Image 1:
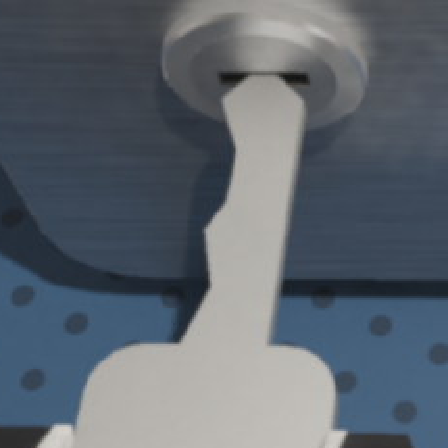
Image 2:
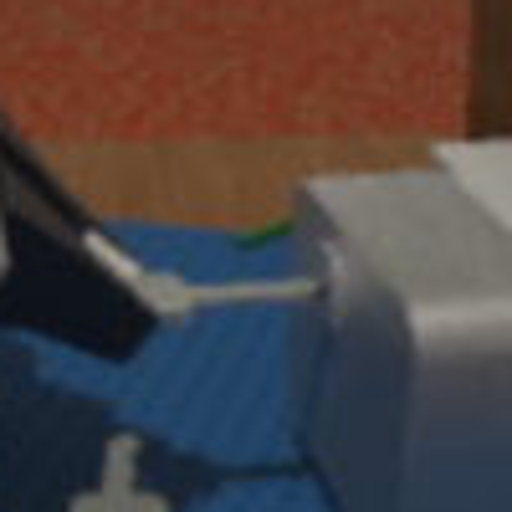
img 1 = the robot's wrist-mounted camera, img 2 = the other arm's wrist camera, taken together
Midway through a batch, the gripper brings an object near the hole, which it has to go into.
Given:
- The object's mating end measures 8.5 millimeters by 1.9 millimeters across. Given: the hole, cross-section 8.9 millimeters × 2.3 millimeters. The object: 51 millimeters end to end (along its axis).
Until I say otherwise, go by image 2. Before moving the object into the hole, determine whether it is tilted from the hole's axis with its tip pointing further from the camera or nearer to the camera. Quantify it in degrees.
nearer, 1°

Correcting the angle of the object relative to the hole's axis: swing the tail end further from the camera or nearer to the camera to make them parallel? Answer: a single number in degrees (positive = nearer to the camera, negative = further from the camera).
1

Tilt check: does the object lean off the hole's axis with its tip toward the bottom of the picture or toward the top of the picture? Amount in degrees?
0°

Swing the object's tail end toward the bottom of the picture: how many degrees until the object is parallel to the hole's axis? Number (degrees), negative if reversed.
0

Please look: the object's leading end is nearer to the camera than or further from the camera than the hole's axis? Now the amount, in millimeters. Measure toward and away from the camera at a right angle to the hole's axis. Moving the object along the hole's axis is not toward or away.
nearer, 0.1 mm

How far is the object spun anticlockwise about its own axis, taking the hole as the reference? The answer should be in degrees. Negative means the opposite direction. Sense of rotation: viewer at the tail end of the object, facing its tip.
0
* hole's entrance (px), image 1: (264, 78)
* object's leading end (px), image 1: (265, 80)
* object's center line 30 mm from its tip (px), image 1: (219, 358)
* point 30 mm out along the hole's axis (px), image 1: (221, 356)
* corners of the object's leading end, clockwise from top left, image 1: (250, 74), (276, 74), (279, 86), (254, 85)
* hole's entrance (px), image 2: (321, 286)
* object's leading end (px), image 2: (320, 287)
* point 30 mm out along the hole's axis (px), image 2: (184, 297)
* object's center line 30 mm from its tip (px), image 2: (183, 297)
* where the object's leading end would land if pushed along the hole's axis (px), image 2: (321, 287)
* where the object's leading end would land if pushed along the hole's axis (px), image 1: (265, 79)

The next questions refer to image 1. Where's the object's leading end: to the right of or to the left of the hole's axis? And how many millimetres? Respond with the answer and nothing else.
right, 0.2 mm
